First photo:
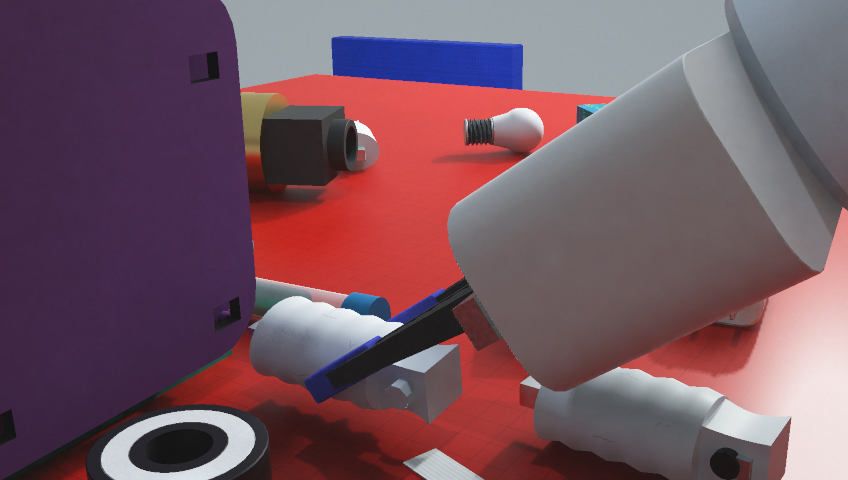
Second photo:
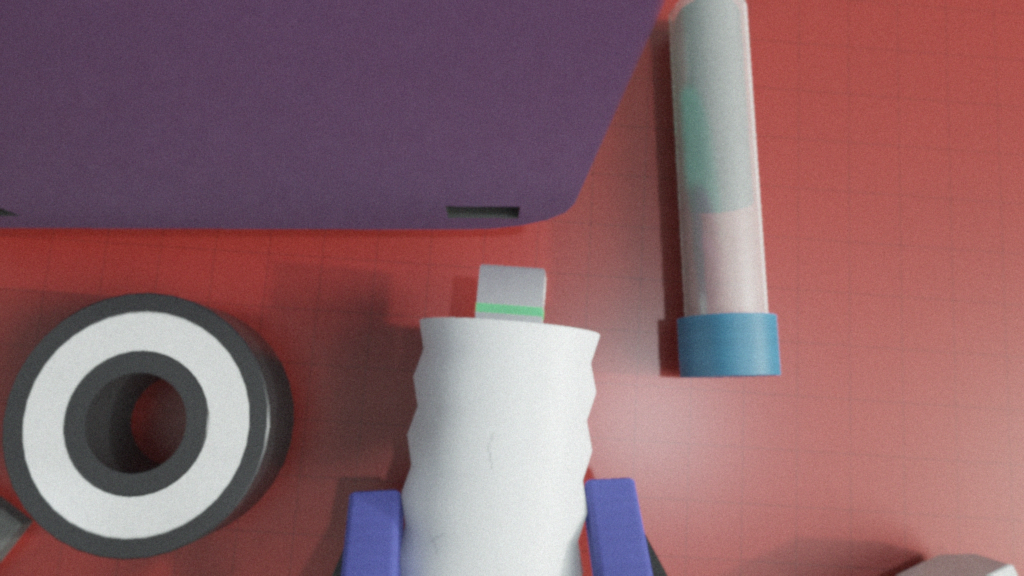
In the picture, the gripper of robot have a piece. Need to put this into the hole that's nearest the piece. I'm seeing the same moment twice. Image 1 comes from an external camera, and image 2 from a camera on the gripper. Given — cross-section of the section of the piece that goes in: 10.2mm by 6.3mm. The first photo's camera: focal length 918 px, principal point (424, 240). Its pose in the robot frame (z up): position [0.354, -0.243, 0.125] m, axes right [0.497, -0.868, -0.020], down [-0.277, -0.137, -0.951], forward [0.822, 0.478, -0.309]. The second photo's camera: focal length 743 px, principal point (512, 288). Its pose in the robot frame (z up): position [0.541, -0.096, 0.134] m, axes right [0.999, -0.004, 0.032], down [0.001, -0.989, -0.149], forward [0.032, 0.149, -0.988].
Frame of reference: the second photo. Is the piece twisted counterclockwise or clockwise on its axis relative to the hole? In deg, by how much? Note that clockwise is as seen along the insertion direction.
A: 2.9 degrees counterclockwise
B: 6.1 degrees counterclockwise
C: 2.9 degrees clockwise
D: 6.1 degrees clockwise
B
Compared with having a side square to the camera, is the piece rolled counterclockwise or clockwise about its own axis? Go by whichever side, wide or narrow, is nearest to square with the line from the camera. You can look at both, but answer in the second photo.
counterclockwise
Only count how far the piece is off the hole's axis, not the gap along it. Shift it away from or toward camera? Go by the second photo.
Toward
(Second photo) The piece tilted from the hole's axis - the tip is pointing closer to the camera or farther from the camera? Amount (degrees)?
0.0 degrees
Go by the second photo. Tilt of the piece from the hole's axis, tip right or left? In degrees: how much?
5.1 degrees right
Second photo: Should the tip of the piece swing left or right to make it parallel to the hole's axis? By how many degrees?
5.1 degrees left
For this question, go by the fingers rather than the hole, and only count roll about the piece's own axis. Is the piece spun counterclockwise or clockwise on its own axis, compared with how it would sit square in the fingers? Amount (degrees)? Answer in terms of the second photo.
6.1 degrees counterclockwise
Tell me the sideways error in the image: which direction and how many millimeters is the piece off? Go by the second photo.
Right, 4.9 mm
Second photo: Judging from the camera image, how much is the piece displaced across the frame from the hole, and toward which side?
4.9 mm toward the right
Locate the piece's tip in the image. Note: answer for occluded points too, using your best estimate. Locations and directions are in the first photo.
(261, 329)
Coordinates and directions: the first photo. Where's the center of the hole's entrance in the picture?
(227, 314)
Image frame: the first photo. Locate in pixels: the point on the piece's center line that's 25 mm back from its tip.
(325, 348)
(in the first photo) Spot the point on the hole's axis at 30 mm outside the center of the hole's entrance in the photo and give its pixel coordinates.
(310, 333)
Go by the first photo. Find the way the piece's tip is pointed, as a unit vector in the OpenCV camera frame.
[-0.82, -0.16, 0.55]
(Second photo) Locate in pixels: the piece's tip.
(514, 269)
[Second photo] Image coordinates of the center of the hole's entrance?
(483, 212)
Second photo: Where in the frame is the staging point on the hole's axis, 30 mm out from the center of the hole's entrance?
(482, 408)
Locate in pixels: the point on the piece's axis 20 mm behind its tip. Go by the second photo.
(503, 395)
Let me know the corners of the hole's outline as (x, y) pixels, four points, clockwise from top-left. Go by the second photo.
(445, 206), (520, 206), (518, 218), (448, 218)
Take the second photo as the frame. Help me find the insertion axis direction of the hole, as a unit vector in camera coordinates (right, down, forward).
[0.00, -0.99, 0.15]
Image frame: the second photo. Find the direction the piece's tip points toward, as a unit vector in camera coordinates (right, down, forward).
[0.09, -0.99, 0.15]
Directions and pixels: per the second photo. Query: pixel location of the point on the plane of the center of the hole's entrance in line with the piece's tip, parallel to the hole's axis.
(513, 220)
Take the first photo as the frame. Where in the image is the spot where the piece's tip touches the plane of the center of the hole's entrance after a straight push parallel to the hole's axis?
(239, 324)
